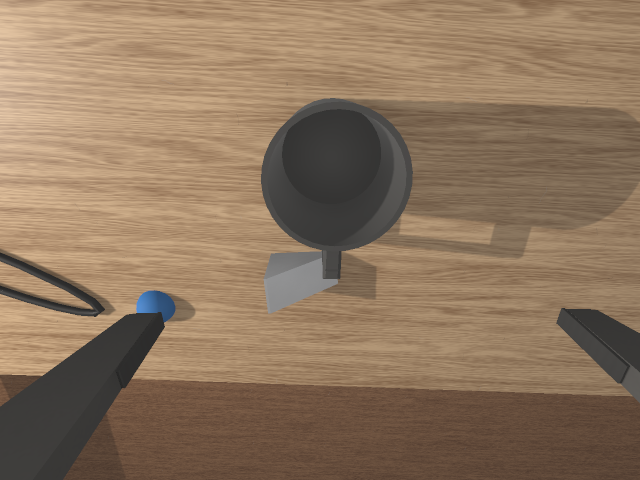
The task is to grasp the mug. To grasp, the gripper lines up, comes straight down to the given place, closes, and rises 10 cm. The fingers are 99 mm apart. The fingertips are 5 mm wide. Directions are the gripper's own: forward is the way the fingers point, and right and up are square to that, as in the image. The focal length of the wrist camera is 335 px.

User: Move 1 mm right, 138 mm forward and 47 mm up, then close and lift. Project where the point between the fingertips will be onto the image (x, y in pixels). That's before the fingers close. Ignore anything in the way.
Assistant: [338, 99]

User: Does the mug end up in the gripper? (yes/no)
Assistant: no

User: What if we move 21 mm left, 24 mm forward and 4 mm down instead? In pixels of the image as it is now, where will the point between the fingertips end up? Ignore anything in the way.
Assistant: [285, 281]
